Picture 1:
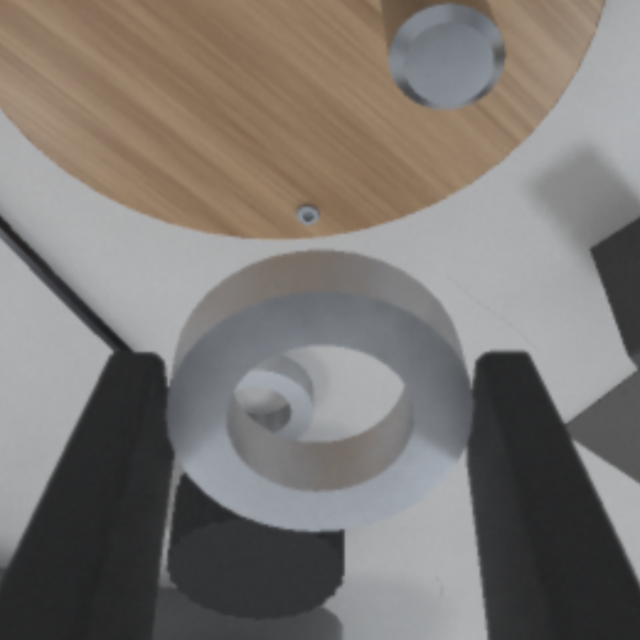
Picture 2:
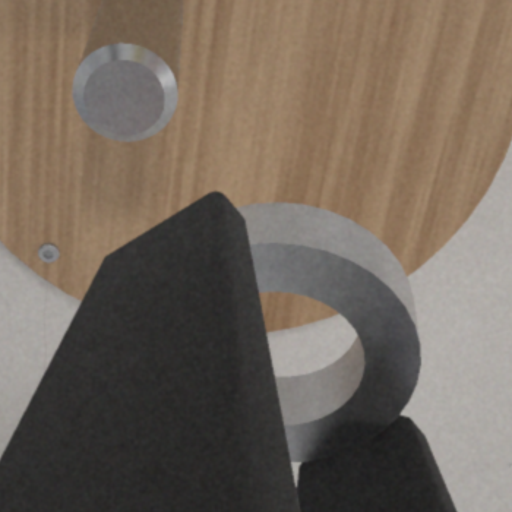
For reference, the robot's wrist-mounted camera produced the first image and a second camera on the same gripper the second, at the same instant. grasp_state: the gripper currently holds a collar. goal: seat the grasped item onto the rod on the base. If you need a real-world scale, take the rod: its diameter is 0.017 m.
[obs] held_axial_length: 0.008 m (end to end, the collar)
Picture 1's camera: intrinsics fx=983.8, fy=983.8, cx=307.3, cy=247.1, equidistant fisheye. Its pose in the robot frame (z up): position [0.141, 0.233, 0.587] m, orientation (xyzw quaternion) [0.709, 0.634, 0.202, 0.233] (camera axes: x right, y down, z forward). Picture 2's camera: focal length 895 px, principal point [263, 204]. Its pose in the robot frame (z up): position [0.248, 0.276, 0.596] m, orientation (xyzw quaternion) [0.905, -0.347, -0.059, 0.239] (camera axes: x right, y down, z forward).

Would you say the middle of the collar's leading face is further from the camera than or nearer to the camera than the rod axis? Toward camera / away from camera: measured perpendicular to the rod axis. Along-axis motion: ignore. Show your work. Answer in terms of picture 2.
Picture 2: leading end at [280, 315], rod at [124, 98]
Picture 1: leading end at [318, 375], rod at [449, 64]
Let g be the gap along the axis, d the offset away from picture 2's camera, and s the offset to the right in picture 2
s ≈ 21.8 mm
In picture 2 it looks 20.7 mm out along the axis: 0.38 g + 0.91 d - 0.18 s = 20.7
In picture 1 it looks 28.3 mm out along the axis: 0.44 g - 0.74 d + 0.5 s = 28.3
Solving: g = 50.0 mm, d = 6.2 mm
Final answer: Further

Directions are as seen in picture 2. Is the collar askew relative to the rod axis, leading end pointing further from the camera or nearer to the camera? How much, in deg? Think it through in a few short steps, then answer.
Leading end at [280, 315]
10 mm back along its center line: [276, 373]
If it were straight, that would be at [287, 369]
The difference has a component of 4.2 px further from the camera
At about 7.42 px/mm, that's 4.2 / 7.42 = 0.6 mm
Its back end leans asin(0.6 / 10) = 3° that way, so its leading end points nearer to the camera
Final answer: Nearer, 3 degrees
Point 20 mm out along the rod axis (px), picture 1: [467, 132]
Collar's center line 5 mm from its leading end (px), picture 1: [319, 403]
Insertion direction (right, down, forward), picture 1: [0.01, -0.59, 0.81]
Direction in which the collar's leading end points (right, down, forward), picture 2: [0.06, -0.52, 0.85]
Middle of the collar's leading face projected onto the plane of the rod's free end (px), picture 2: [257, 140]
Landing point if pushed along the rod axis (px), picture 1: [318, 142]
